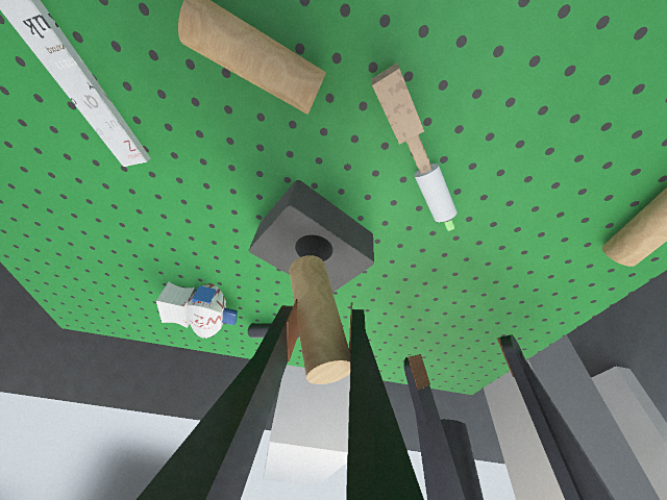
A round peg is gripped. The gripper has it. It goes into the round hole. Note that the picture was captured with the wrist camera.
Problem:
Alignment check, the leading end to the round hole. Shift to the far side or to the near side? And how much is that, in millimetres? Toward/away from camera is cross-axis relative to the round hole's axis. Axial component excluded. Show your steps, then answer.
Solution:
Leading end at (307, 268), round hole at (313, 249)
Gap along the axis ≈ 22.8 mm
Pushed straight in, it lands at (312, 239)
Its miss has a component of 9.7 px to the near side
Scale that way ≈ 1.25 px/mm
Offset = 9.7 / 1.25 = 7.8 mm
=> far side, 7.8 mm
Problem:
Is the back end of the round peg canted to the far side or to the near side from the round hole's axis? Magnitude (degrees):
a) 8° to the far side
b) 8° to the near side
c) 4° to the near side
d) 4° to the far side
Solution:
c
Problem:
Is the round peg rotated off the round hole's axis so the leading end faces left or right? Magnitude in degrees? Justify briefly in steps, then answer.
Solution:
Leading end at (307, 268)
50 mm back along its center line: (327, 360)
If it were straight, that would be at (288, 364)
The difference has a component of 38.0 px right
At about 2.58 px/mm, that's 38.0 / 2.58 = 14.7 mm
Its back end leans asin(14.7 / 50) = 17° that way, so its leading end points left
=> left, 17°
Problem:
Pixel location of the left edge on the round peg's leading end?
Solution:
(289, 269)
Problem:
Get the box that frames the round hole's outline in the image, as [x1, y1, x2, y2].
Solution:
[295, 234, 332, 262]
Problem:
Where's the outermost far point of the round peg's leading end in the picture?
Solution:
(305, 280)
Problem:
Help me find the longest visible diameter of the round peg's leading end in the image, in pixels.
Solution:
36 px
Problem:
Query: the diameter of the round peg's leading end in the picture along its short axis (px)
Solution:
24 px
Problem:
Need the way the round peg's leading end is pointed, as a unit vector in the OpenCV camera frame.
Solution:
[-0.23, -0.67, 0.71]
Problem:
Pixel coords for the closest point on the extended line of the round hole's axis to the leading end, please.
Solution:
(308, 278)
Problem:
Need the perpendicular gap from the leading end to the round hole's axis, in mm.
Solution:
7.9 mm
